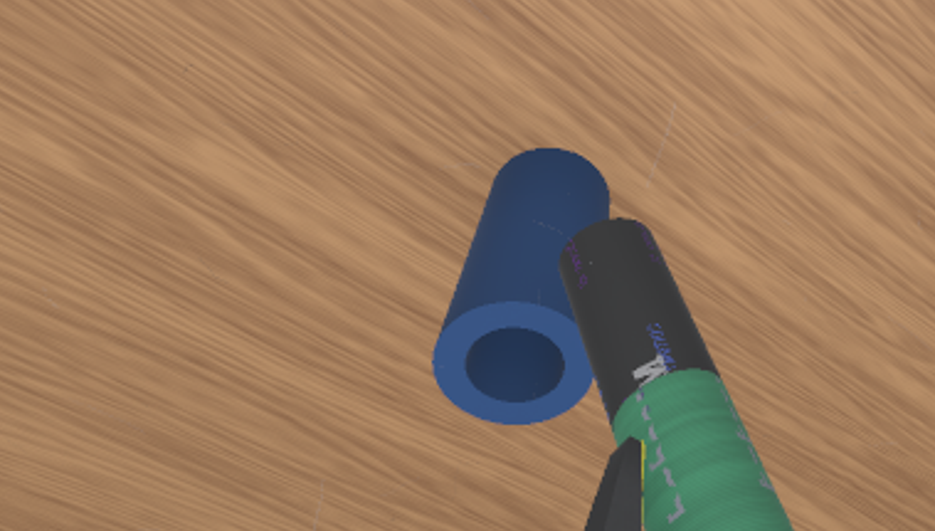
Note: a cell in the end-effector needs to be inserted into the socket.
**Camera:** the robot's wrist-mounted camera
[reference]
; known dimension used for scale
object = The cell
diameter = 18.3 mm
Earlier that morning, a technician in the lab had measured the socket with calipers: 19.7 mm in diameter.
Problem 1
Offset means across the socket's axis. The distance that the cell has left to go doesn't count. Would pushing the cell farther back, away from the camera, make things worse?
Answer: No
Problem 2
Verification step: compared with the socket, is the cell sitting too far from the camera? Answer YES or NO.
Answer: NO
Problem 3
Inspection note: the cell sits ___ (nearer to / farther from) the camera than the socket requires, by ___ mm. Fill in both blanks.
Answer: Nearer to, 32.6 mm
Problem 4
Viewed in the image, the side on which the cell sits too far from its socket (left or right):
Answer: Right
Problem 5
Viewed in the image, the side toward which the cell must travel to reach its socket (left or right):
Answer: Left
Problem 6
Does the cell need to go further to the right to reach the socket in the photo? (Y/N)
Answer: N
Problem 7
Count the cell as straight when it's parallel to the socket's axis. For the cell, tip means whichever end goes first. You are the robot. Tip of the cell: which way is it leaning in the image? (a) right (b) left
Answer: b
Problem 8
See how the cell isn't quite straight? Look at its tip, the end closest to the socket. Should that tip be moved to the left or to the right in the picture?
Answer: Right
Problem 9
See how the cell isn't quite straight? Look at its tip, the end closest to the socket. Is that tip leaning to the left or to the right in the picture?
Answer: Left
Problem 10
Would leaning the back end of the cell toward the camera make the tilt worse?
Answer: No
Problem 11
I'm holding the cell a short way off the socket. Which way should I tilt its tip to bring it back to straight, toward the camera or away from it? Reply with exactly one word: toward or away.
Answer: away
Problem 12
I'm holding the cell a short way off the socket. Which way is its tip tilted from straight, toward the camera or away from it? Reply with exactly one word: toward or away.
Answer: toward
